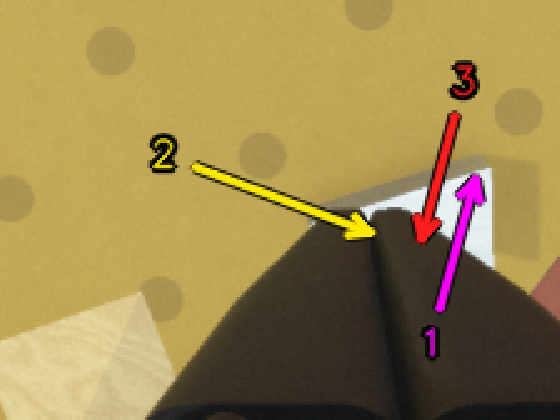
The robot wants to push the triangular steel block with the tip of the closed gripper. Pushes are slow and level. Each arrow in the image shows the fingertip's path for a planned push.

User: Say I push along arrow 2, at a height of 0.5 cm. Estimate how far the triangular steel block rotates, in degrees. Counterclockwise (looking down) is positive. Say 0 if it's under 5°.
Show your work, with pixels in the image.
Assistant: The push goes from (196, 167) to (370, 233).
In the image, it goes mostly right.
The center of mass is at (426, 212). Projected to the push's height, it's at (425, 208).
The push's line passes below the center of mass.
Pushing right, below the center of mass, turns it counterclockwise.
Answer: 28
